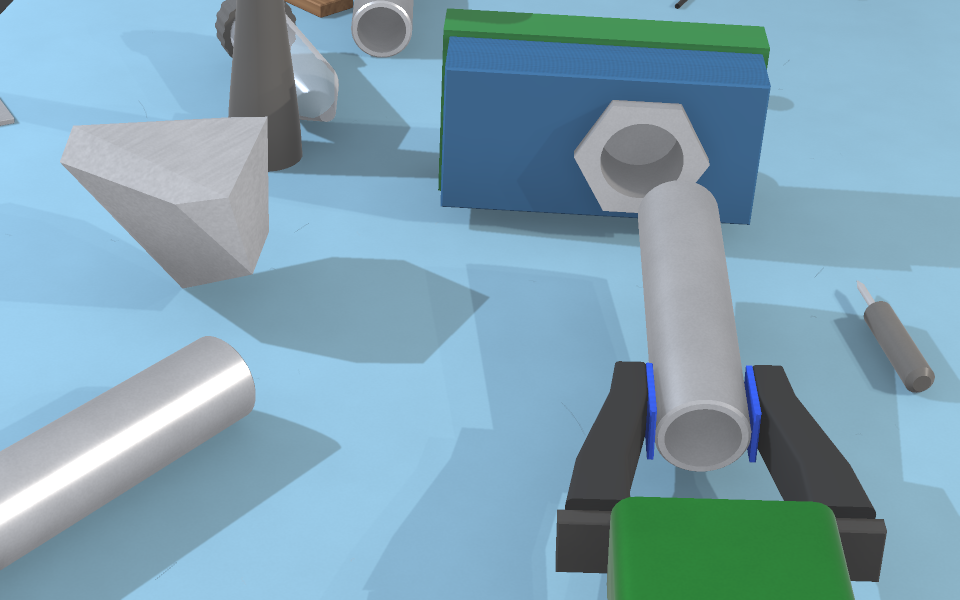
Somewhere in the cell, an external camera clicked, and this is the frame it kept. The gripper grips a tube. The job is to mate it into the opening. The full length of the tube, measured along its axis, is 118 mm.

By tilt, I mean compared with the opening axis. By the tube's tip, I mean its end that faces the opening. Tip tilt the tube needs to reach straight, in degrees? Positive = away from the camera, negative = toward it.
+5°
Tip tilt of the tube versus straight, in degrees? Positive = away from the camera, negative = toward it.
-5°
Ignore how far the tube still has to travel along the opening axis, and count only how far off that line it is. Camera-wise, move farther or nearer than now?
Nearer
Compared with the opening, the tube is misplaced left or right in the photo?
Right
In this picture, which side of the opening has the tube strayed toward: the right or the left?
It has strayed toward the right.
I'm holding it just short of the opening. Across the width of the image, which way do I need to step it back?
To the left.
